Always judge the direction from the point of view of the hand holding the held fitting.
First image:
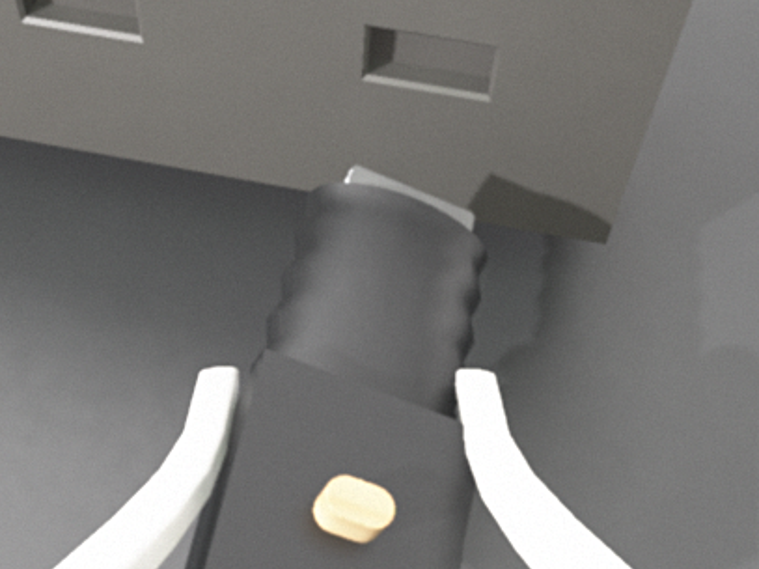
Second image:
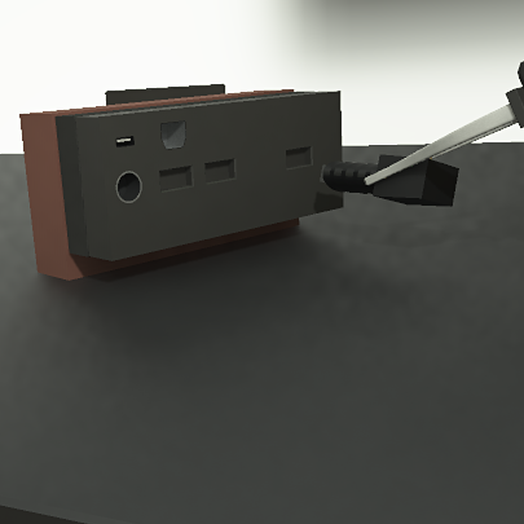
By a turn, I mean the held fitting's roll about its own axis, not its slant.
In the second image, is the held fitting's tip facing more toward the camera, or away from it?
Away
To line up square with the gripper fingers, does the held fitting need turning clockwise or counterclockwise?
Counterclockwise
